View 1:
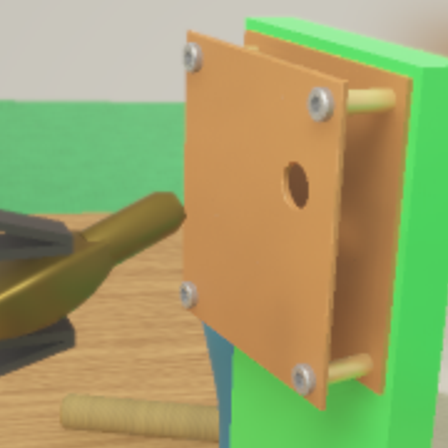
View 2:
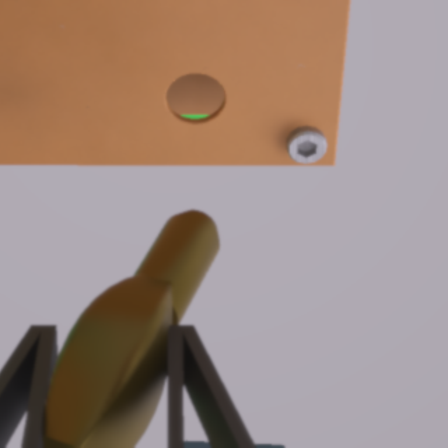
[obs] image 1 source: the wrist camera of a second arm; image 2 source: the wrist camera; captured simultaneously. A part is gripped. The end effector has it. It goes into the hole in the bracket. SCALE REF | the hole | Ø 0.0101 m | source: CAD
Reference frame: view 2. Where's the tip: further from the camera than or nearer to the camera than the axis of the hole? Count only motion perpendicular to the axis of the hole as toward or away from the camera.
further
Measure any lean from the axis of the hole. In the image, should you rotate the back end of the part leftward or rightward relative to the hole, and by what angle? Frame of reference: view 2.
Rightward, 22°
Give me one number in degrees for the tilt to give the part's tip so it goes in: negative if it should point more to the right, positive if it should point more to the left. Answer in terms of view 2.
+22°
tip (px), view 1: (177, 205)
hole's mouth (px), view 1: (295, 186)
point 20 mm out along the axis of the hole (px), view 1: (210, 196)
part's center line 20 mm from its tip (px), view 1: (85, 255)
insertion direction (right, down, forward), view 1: [0.80, -0.15, 0.58]
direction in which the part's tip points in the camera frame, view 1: [0.77, -0.49, 0.42]
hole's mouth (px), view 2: (195, 99)
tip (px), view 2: (198, 226)
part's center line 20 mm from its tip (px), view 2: (145, 317)
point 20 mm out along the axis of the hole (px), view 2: (197, 172)
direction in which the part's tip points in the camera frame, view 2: [0.38, -0.49, 0.79]
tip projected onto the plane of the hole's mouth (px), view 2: (195, 114)
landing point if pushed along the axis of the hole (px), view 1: (303, 190)
